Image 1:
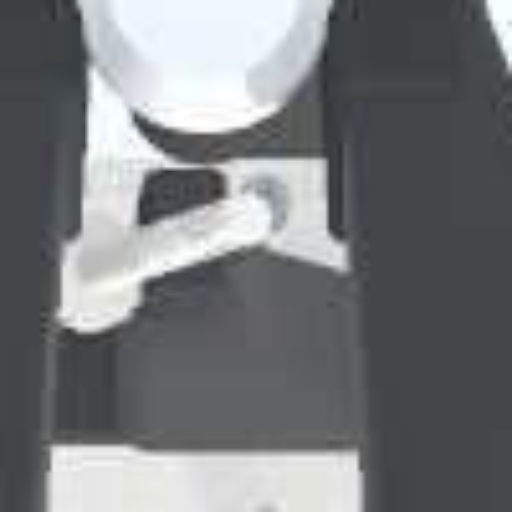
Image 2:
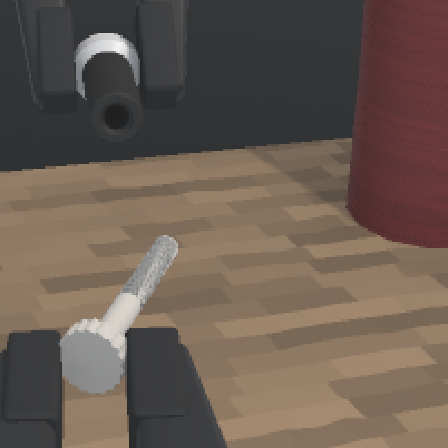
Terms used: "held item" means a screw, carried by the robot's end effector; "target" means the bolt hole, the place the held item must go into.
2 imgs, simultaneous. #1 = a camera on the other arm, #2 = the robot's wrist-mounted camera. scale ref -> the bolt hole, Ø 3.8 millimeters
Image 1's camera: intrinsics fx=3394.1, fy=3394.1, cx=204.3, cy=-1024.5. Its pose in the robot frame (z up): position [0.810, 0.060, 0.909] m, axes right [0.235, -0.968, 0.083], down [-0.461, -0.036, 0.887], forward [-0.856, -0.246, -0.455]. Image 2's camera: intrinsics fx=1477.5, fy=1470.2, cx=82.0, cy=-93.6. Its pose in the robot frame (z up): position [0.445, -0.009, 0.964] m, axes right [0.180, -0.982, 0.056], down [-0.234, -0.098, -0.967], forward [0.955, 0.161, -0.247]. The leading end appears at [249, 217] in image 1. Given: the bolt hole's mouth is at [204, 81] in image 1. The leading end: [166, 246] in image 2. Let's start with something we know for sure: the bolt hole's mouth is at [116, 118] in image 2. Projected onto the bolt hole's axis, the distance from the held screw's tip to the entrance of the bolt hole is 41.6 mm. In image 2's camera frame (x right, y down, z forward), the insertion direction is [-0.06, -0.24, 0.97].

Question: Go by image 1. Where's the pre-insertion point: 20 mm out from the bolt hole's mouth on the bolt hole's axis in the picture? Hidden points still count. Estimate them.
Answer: [204, 147]

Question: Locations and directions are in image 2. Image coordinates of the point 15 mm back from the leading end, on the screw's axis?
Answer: [126, 307]

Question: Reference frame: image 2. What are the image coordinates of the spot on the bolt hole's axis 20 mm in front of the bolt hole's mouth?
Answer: [128, 176]

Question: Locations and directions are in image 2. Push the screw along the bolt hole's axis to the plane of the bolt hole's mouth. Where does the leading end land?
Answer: [134, 114]

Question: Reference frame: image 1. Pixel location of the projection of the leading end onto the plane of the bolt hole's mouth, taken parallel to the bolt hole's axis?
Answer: [259, 94]

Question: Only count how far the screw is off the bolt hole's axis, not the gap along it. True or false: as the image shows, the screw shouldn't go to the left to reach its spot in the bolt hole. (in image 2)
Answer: False

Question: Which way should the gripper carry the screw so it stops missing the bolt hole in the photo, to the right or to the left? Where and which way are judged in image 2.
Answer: It should carry it to the left.

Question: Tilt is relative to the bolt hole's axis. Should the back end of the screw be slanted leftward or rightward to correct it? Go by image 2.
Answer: It should be slanted rightward.

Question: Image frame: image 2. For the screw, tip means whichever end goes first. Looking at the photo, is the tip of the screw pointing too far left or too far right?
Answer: It's pointing too far right.

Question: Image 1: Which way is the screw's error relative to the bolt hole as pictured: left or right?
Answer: Right

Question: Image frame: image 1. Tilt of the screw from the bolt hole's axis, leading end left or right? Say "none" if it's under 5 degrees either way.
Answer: Right

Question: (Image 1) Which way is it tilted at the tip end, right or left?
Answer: right
